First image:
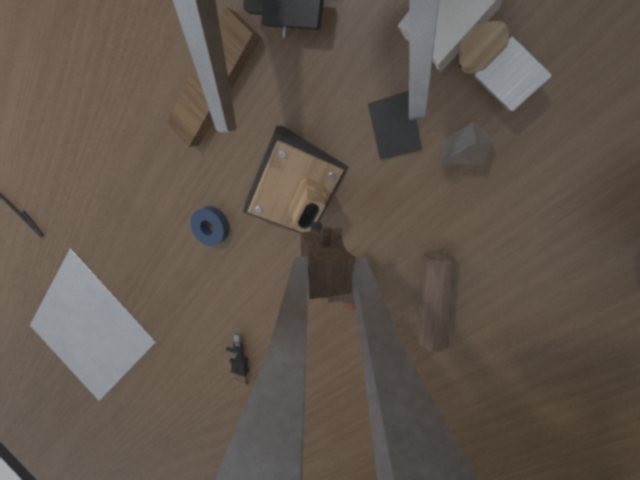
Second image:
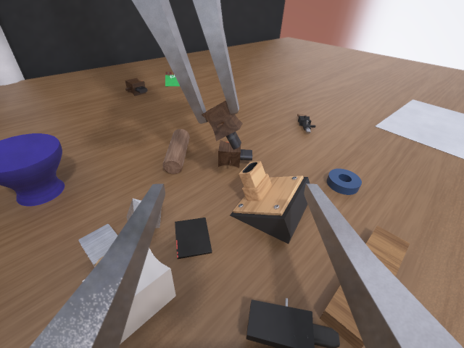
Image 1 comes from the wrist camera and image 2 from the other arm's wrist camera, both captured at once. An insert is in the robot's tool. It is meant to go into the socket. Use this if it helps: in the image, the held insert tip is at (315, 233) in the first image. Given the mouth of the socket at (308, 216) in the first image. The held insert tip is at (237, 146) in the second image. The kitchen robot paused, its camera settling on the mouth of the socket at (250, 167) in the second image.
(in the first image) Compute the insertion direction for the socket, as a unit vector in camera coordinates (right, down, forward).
[-0.08, -0.54, 0.84]
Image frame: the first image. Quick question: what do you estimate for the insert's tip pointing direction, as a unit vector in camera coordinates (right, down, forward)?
[-0.21, -0.58, 0.79]
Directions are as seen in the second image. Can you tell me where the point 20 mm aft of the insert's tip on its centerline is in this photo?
(225, 123)
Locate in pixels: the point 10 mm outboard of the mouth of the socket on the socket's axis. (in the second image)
(245, 156)
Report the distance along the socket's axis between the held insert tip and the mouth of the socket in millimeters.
21 mm
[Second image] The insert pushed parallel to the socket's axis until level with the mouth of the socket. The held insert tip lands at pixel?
(246, 169)
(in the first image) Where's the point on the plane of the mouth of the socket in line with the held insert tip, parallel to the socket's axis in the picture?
(313, 213)
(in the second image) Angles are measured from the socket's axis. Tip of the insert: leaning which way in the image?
Right
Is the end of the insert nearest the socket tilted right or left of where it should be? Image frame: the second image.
right
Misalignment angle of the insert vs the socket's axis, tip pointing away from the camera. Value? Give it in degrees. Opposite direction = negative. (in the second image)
-5
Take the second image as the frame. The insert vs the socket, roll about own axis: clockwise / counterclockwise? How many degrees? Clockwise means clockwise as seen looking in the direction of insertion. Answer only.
25° counterclockwise
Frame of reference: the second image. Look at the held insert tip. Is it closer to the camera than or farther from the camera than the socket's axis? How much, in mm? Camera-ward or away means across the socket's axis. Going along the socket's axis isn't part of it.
1 mm closer
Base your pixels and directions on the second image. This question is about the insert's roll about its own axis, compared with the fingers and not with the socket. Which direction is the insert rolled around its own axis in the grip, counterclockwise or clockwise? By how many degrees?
0°
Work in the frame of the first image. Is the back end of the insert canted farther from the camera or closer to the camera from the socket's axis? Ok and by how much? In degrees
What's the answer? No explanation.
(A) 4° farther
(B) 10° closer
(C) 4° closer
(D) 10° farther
A
